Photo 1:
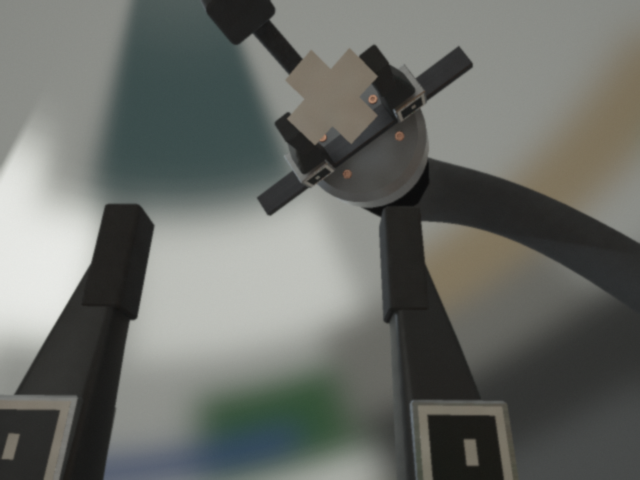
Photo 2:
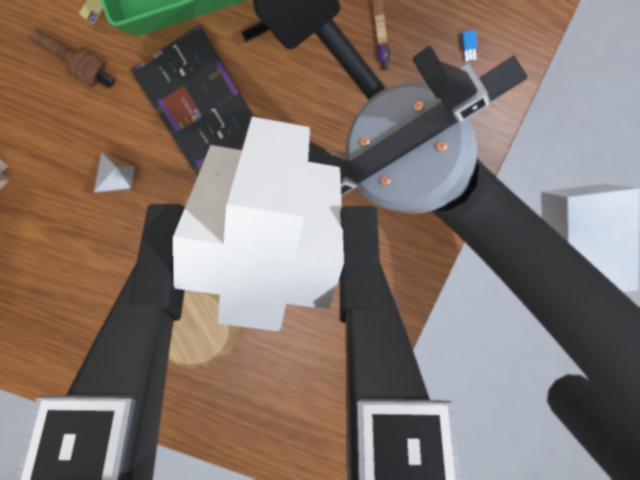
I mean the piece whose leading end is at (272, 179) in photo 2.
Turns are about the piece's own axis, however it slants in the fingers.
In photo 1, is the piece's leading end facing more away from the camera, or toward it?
toward

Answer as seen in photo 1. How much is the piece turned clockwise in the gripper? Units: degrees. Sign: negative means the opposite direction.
-11
